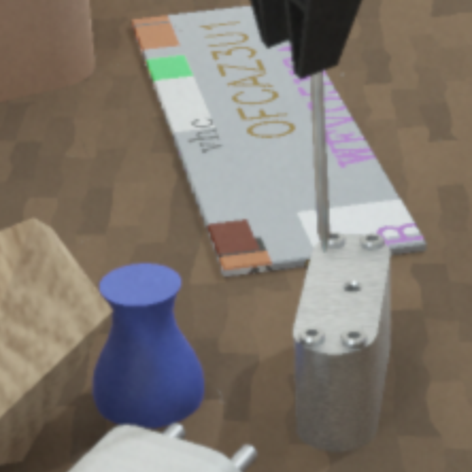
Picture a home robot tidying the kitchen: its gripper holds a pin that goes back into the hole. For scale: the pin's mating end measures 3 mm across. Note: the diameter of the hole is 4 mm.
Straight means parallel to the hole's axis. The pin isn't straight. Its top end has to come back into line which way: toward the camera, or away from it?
toward

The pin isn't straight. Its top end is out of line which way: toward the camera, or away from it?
away

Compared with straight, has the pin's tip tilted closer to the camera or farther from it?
Closer to the camera.

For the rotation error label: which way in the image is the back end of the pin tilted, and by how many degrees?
Left, 2°

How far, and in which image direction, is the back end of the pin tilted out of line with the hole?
2° to the left

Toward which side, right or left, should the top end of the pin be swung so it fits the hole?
right

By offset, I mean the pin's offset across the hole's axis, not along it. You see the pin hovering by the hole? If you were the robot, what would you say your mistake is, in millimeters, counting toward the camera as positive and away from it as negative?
+25.1 mm

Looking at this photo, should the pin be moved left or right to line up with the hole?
It should be moved right.
